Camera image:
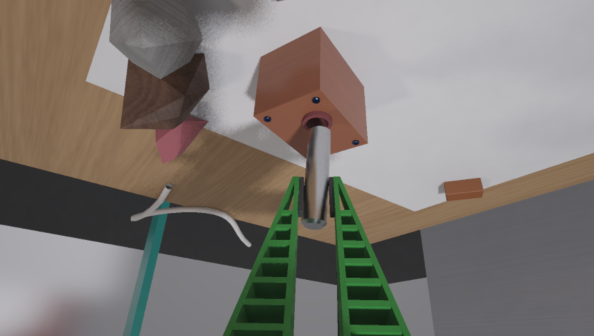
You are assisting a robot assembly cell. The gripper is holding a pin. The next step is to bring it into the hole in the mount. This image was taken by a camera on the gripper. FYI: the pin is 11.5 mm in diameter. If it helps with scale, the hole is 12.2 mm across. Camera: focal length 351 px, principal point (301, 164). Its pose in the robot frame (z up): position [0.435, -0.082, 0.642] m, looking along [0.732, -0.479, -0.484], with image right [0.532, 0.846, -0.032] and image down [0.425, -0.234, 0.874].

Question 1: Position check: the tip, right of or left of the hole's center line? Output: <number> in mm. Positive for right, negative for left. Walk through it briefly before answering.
Tip at (320, 130), hole at (317, 124)
Gap along the axis ≈ 7.7 mm
Pushed straight in, it lands at (320, 118)
Its miss has a component of 2.8 px right
Scale that way ≈ 1.88 px/mm
Offset = 2.8 / 1.88 = 1.5 mm
Final answer: 1.5
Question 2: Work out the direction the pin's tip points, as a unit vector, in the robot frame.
[0.05, 0.03, -1.00]
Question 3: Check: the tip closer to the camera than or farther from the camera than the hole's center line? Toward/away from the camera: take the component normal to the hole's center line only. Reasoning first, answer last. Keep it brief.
Tip at (320, 130), hole at (317, 124)
Gap along the axis ≈ 7.7 mm
Pushed straight in, it lands at (320, 118)
Its miss has a component of 5.8 px closer to the camera
Scale that way ≈ 1.11 px/mm
Offset = 5.8 / 1.11 = 5.2 mm
Final answer: Closer
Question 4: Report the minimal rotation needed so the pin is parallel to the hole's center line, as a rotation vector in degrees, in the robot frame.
[-2, 3, 0]
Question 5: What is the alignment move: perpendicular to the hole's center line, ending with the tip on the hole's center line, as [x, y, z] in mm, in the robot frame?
[3.8, -3.9, 0.0]
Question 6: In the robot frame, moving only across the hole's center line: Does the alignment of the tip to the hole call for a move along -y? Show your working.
Move right ≈ -1.5 mm, along [0.50, 0.87, 0.00]
Move farther from the camera ≈ 5.2 mm, along [0.87, -0.50, 0.00]
y: -1.5 × 0.87 + 5.2 × -0.5 = -3.9 mm
Final answer: Yes
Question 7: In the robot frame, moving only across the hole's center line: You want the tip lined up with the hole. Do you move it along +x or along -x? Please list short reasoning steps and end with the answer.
Move right ≈ -1.5 mm, along [0.50, 0.87, 0.00]
Move farther from the camera ≈ 5.2 mm, along [0.87, -0.50, 0.00]
x: -1.5 × 0.5 + 5.2 × 0.87 = 3.8 mm
Final answer: +x
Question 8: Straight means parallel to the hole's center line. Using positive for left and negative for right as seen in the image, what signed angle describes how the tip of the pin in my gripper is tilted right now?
-3°
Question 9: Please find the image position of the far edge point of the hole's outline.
(317, 130)
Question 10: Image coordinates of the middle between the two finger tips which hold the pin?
(316, 179)
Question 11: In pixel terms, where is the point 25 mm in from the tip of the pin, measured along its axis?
(317, 172)
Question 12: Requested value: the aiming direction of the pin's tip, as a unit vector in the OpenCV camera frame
[0.08, -0.86, 0.50]
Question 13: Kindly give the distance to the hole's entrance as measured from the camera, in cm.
19.0 cm
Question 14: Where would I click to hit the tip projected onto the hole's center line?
(317, 136)
